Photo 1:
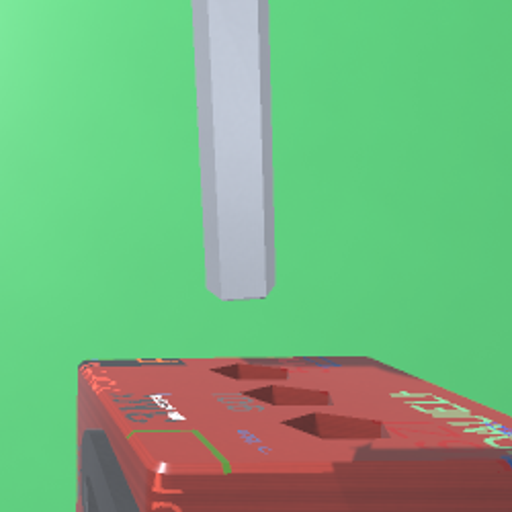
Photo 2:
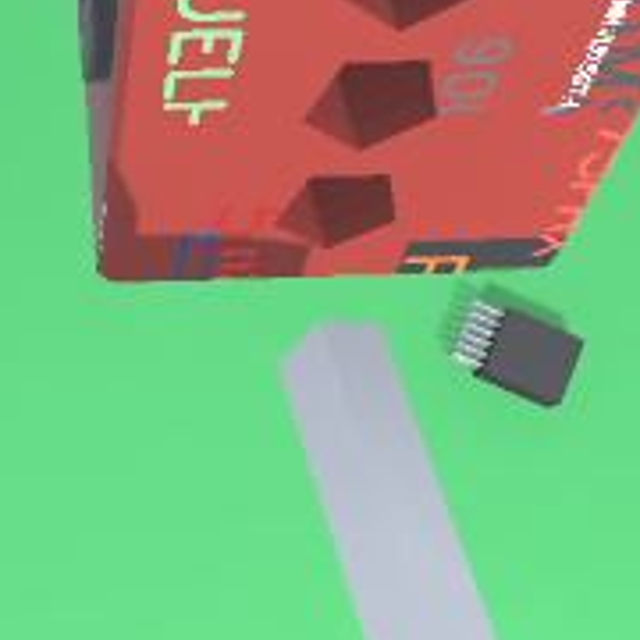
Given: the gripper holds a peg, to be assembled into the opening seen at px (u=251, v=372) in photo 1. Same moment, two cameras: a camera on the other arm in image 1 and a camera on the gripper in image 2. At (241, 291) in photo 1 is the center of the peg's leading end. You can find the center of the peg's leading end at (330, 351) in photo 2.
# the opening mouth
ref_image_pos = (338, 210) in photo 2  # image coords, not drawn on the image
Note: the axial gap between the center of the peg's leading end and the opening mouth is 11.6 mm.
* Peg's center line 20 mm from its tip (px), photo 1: (236, 168)
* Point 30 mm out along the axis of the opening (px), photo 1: (260, 175)
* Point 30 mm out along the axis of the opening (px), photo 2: (373, 476)
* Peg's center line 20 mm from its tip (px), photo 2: (384, 508)
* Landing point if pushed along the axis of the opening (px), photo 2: (318, 256)
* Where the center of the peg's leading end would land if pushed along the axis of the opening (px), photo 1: (238, 361)
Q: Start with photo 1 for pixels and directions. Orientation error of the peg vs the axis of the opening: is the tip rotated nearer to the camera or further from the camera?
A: Further
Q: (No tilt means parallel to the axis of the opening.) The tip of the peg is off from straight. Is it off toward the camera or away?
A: away
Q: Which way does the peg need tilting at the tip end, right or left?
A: Left
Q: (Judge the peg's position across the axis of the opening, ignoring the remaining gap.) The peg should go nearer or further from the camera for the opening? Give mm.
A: Nearer, 7.5 mm.
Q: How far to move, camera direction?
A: 7.5 mm toward the camera.
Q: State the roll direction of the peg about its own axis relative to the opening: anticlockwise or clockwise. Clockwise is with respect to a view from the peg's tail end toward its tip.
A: Clockwise
